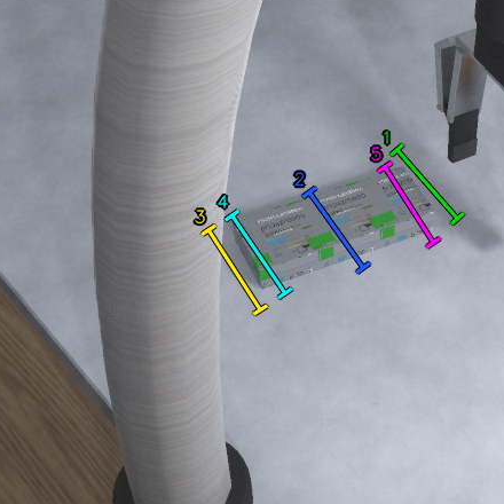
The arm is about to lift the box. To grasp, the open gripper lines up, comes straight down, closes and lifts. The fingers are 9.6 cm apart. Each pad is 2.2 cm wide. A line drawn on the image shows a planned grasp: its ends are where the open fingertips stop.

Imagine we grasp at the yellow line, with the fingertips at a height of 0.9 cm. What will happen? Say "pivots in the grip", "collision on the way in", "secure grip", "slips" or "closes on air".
closes on air
